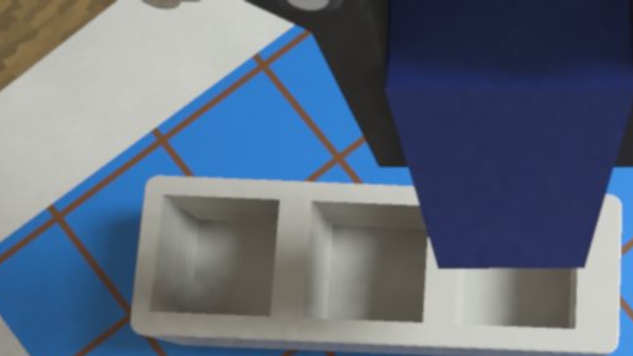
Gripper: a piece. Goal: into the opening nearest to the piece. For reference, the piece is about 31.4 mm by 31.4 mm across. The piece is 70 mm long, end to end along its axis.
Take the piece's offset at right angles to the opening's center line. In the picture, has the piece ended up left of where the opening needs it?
Yes
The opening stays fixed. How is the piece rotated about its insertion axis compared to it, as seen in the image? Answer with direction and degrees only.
counterclockwise 2.5 degrees
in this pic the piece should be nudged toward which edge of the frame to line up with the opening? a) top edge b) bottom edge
b
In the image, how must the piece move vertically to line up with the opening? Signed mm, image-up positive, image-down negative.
-3.3 mm
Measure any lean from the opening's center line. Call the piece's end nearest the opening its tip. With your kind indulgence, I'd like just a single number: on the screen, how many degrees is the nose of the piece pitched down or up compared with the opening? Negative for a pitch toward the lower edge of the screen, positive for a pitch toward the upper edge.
-6.9°
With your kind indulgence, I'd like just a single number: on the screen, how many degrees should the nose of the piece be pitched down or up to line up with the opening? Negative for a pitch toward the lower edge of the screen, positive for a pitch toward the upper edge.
+6.9°
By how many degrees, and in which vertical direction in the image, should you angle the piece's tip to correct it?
6.9° up
